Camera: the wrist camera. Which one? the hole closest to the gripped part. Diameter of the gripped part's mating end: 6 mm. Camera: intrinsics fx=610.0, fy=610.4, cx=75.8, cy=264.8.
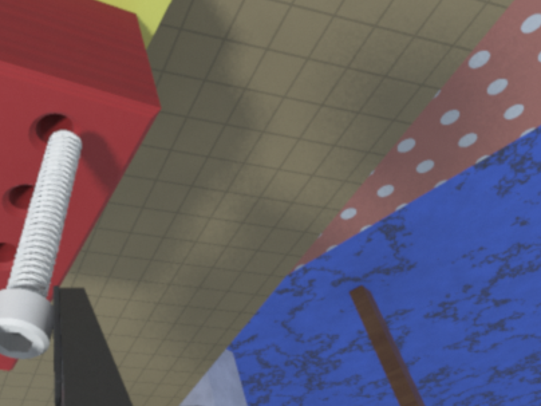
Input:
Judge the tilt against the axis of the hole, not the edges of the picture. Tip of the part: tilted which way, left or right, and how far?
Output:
13° to the right
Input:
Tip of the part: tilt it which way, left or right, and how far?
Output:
13° to the left
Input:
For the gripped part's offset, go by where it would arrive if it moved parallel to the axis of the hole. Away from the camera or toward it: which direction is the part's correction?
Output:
Away from the camera.
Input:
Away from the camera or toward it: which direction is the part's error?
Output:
Toward the camera.
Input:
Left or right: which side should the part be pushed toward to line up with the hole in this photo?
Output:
left
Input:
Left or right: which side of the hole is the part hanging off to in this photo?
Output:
right
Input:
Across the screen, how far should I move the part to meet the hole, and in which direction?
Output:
2 mm to the left
